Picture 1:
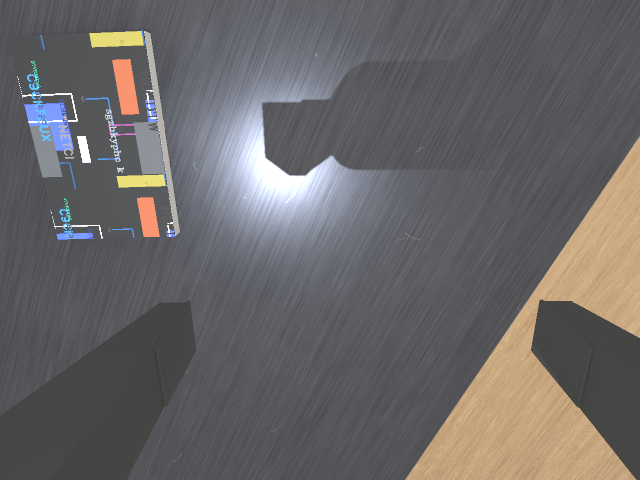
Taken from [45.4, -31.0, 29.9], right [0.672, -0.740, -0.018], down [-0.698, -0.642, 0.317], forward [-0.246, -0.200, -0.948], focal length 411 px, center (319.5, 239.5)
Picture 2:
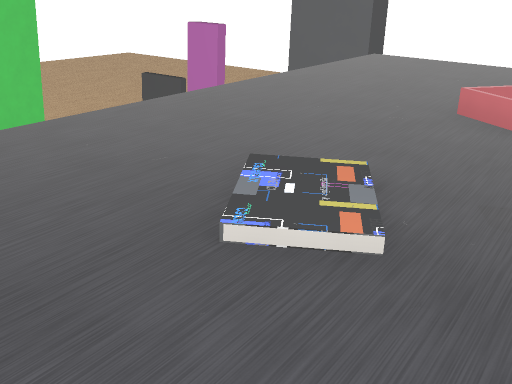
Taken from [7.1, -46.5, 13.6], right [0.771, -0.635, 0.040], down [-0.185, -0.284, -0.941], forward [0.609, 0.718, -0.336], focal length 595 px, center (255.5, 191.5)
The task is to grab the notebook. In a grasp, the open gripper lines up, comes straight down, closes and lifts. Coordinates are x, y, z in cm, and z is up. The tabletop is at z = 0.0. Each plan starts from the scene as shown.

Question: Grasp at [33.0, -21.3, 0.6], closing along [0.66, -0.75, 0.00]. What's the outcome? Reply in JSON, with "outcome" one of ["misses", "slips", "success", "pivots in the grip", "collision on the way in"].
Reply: {"outcome": "success"}

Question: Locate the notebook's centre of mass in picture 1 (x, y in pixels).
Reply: [101, 142]

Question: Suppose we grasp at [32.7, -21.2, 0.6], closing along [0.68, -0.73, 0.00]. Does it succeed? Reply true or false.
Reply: true

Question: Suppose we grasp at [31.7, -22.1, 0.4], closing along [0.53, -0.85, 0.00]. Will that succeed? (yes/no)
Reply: yes

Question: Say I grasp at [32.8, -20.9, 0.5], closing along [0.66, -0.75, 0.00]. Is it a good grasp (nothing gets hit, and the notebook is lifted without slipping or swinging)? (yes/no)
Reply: yes

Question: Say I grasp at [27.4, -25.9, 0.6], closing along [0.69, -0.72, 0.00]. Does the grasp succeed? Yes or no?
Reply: Yes

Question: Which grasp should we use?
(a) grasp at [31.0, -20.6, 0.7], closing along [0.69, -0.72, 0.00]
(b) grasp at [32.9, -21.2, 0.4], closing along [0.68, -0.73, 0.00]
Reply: (b)
